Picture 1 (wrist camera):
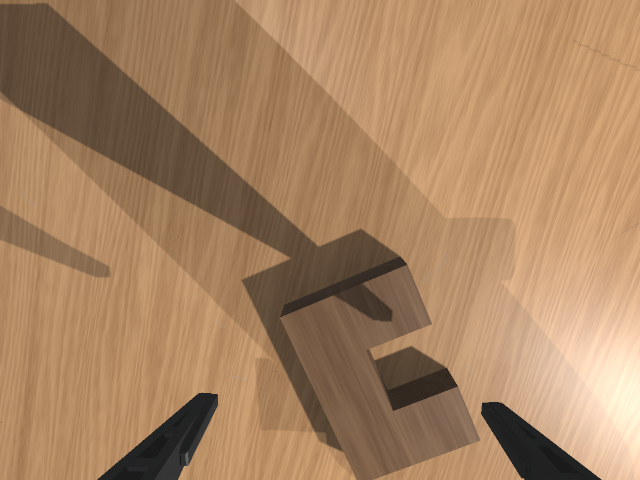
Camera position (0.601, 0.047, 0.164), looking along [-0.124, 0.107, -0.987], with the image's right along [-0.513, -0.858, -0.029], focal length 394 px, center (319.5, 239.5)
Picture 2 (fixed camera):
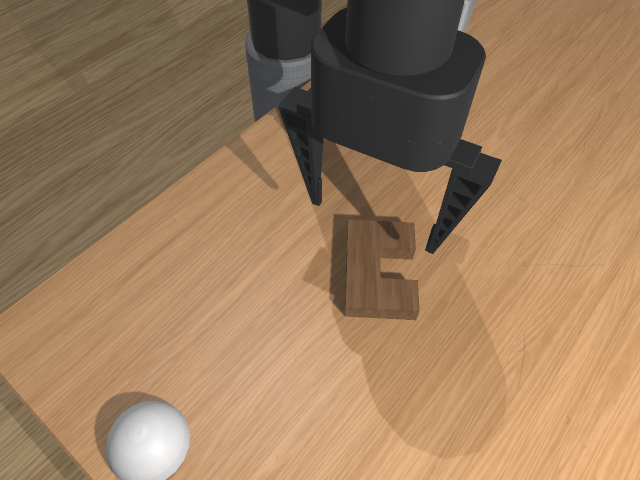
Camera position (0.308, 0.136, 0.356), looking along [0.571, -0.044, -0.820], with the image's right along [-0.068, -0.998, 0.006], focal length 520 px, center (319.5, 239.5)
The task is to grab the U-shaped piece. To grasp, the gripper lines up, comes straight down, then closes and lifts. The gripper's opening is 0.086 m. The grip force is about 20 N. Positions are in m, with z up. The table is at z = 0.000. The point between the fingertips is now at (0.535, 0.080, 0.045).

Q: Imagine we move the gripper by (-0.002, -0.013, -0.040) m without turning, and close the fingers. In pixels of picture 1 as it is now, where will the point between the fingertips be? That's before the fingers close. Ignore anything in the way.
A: (374, 339)

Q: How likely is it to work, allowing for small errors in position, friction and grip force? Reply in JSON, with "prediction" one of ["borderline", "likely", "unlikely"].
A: {"prediction": "likely"}

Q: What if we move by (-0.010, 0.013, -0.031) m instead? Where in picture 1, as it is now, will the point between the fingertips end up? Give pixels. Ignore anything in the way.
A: (329, 394)

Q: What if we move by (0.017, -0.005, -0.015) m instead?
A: (333, 335)

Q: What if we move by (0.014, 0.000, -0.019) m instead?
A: (327, 344)

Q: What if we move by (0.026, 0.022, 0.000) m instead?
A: (249, 371)
